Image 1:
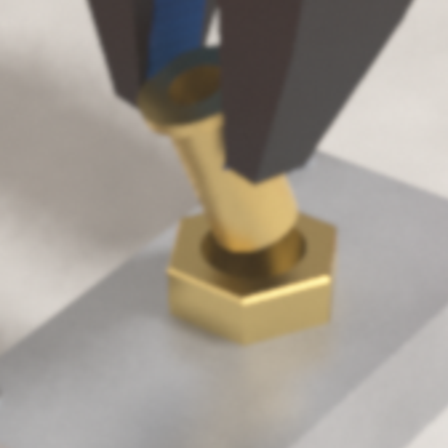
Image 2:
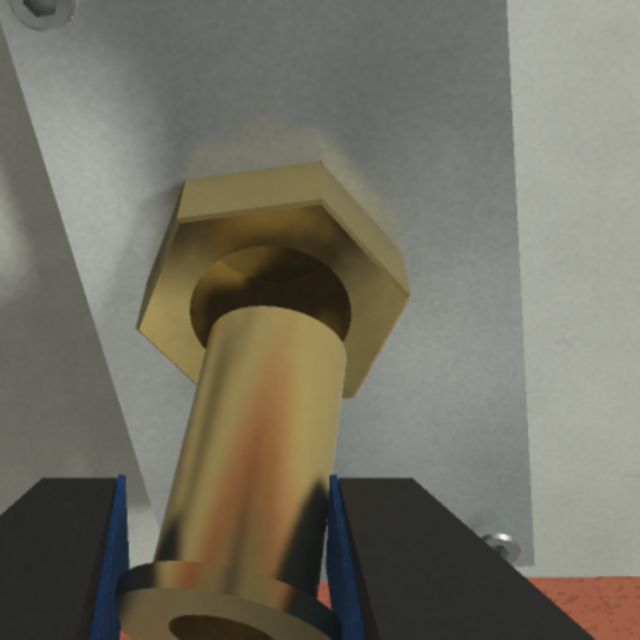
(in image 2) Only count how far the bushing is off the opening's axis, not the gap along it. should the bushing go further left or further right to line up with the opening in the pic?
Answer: further left

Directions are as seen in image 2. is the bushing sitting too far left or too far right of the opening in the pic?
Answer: too far right

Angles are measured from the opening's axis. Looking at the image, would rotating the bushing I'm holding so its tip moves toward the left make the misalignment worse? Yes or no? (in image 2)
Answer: No

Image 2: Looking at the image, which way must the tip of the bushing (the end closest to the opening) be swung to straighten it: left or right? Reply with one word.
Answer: left

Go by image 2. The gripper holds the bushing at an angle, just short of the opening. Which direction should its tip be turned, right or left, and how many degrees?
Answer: Left, 8 degrees

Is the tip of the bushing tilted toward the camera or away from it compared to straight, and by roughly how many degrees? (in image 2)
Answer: Toward the camera, 17°

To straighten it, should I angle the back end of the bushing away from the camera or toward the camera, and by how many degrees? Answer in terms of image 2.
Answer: Toward the camera, 17 degrees

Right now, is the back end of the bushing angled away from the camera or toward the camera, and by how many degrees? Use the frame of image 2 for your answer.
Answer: Away from the camera, 17 degrees
